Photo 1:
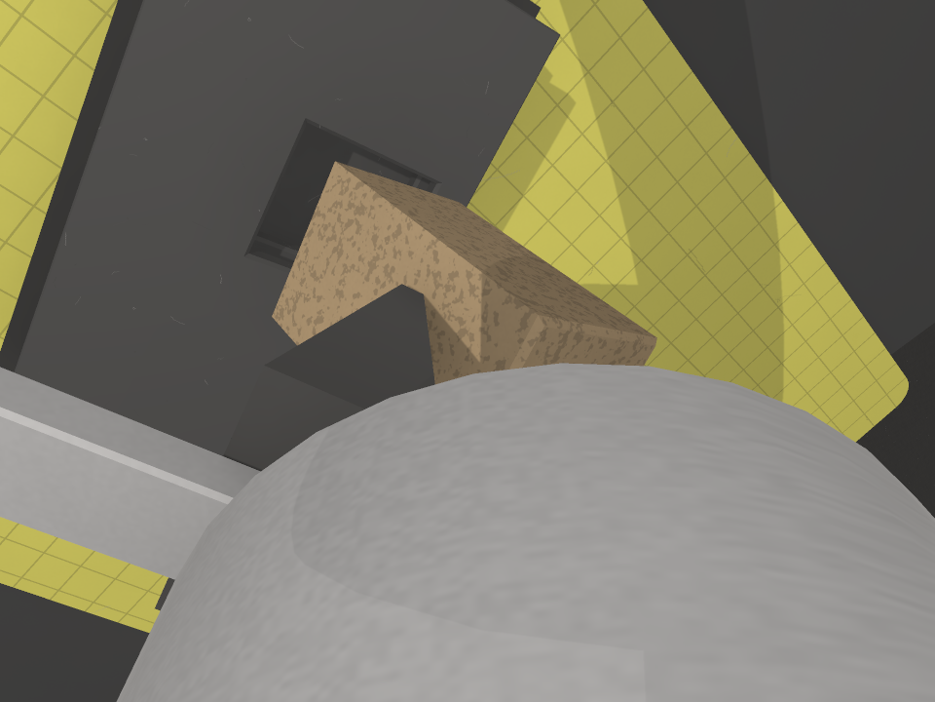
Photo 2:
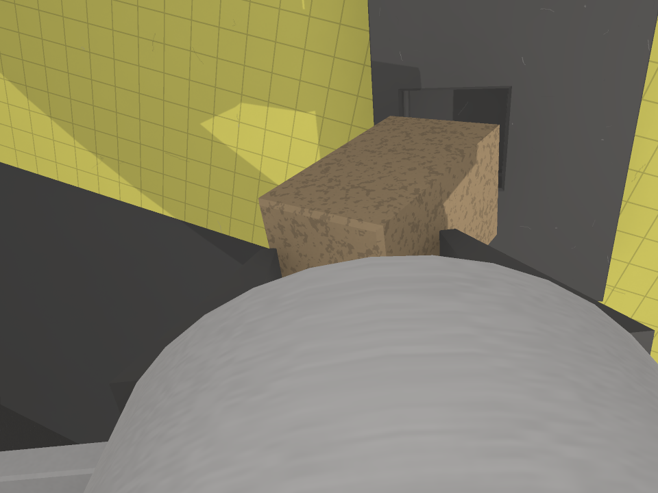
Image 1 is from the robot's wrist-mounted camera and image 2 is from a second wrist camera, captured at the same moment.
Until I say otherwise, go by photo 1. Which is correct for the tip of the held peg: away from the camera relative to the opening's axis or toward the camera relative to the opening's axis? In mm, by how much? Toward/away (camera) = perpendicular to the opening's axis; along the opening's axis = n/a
toward, 1 mm
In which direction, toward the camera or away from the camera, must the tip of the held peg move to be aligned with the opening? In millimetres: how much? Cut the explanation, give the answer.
away, 1 mm
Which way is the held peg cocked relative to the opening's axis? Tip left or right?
left
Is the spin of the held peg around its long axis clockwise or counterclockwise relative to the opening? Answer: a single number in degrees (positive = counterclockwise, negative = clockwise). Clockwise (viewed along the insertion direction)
+2
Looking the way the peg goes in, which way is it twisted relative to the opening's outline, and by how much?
Counterclockwise, 2°
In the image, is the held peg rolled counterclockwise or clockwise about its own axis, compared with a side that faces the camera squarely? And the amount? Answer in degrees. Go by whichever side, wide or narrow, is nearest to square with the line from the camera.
counterclockwise, 22°
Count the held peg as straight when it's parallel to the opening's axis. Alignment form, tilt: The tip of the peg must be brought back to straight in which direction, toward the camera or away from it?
The tip must be brought back 13° away from the camera.
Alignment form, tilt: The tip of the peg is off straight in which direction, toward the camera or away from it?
The tip is off straight by 13° toward the camera.
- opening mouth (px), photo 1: (344, 219)
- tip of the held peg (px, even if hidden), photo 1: (366, 254)
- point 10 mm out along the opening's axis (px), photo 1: (350, 233)
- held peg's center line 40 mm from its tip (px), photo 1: (470, 344)
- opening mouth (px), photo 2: (452, 141)
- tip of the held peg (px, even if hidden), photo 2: (444, 173)
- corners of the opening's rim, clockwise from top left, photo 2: (400, 91), (508, 88), (501, 188), (403, 186)
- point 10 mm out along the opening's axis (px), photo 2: (449, 150)
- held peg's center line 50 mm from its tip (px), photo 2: (359, 247)
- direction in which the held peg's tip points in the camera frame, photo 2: [0.59, -0.48, 0.64]
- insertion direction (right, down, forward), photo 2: [0.28, -0.48, 0.83]
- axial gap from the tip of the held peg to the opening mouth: 27 mm
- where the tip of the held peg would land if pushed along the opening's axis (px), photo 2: (452, 146)
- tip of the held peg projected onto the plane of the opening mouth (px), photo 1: (347, 212)
